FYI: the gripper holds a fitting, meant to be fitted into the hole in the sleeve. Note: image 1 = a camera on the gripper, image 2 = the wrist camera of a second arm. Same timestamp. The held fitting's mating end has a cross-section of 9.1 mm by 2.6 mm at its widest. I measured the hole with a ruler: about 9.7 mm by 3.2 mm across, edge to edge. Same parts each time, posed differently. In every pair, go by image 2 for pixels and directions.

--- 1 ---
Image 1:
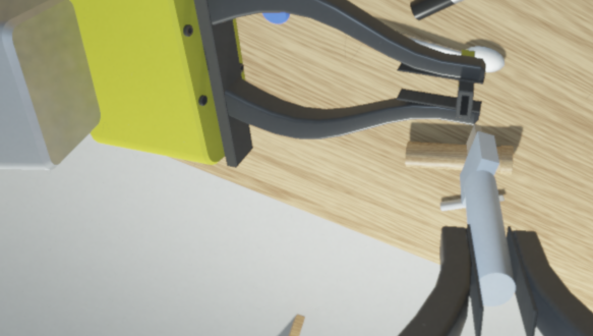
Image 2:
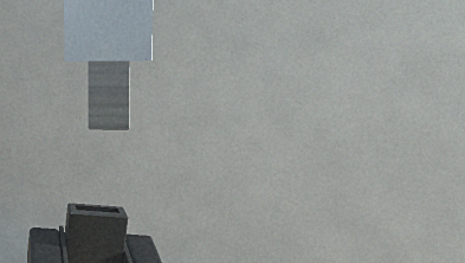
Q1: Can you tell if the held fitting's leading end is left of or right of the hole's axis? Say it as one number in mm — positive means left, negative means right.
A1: -0.7
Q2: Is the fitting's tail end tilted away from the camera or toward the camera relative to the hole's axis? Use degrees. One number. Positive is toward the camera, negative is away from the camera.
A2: -3
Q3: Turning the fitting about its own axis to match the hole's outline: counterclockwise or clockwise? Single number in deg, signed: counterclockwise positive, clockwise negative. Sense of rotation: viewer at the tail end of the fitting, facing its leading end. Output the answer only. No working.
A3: 14
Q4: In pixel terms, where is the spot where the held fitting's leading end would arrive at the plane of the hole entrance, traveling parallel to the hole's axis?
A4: (101, 203)

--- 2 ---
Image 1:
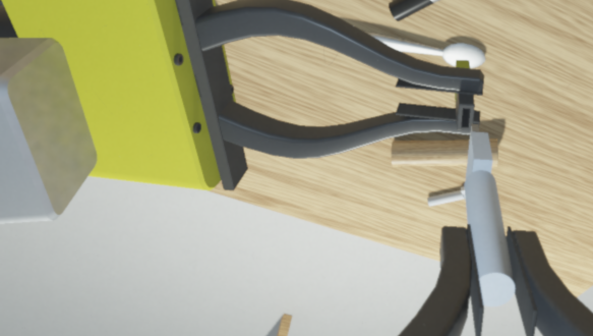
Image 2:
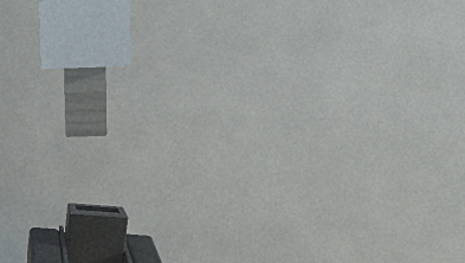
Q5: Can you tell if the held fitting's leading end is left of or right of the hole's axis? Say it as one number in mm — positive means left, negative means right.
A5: 4.2
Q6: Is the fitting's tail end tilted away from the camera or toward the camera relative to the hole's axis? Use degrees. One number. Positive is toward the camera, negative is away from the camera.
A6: 1
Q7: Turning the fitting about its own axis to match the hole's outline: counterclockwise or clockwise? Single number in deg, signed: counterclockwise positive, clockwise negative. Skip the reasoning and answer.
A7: 1
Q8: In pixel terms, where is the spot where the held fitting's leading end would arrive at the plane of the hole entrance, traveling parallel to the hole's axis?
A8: (78, 205)

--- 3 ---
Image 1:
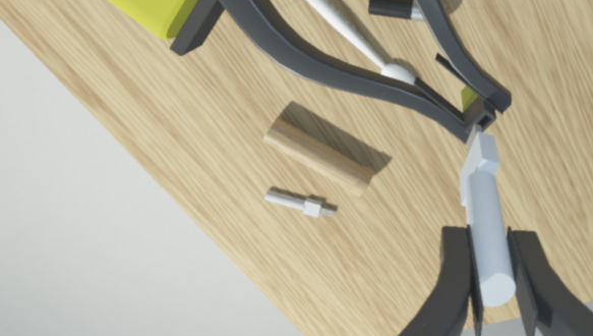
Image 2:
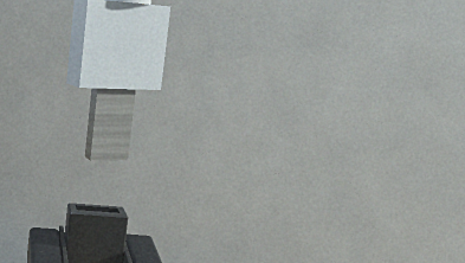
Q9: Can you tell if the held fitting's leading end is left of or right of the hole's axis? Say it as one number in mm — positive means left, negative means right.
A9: -0.8
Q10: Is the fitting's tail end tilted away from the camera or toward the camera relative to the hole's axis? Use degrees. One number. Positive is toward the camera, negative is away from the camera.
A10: 0
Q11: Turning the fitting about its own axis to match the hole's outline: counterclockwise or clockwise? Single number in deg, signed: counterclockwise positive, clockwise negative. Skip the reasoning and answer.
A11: -21
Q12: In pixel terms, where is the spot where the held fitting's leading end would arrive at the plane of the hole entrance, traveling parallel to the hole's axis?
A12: (100, 216)
